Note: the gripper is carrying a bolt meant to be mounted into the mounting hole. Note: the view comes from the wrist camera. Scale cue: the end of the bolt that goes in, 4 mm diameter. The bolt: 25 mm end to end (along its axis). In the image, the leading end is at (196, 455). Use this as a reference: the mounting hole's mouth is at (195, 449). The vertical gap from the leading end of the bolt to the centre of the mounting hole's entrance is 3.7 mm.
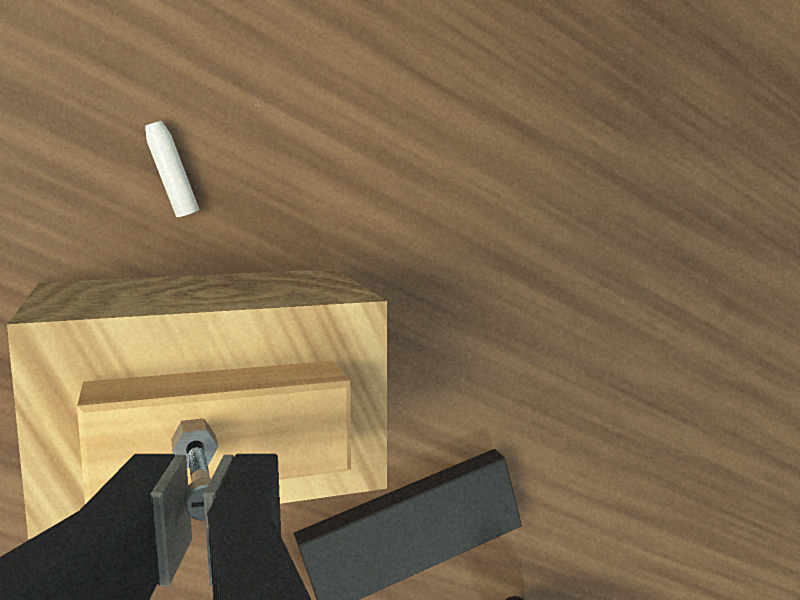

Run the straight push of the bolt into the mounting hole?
Yes. It's lined up and straight, so slide it straight in.

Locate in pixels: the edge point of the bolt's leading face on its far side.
(197, 463)

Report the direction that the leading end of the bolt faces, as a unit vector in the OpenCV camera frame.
[-0.31, -0.19, 0.93]

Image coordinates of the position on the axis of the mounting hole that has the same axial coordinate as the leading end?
(196, 455)

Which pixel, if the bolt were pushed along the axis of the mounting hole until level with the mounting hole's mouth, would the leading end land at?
(195, 449)

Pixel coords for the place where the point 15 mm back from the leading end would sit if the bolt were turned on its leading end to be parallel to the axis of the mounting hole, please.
(201, 482)
